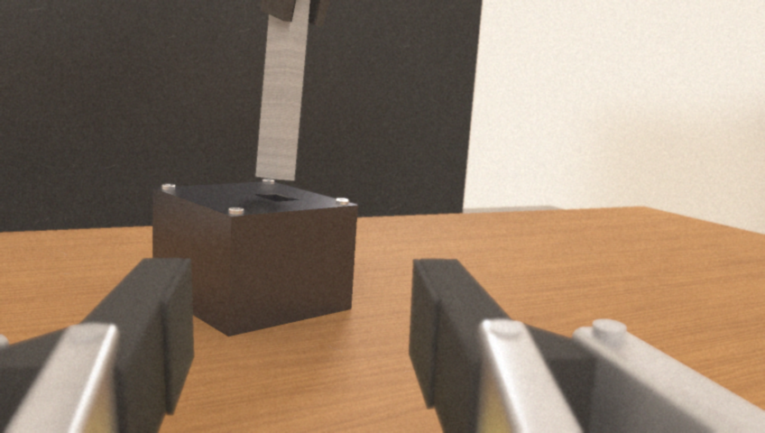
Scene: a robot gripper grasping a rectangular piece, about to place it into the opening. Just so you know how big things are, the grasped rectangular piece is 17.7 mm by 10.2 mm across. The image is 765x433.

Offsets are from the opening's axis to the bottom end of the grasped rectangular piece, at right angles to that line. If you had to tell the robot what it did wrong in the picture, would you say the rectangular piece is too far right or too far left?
I'd say it's too far left.
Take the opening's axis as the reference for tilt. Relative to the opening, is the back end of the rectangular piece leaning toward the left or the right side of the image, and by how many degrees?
Toward the right side, 3 degrees
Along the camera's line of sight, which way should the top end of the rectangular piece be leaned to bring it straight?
Toward the camera
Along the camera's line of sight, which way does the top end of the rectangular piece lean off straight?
Away from the camera
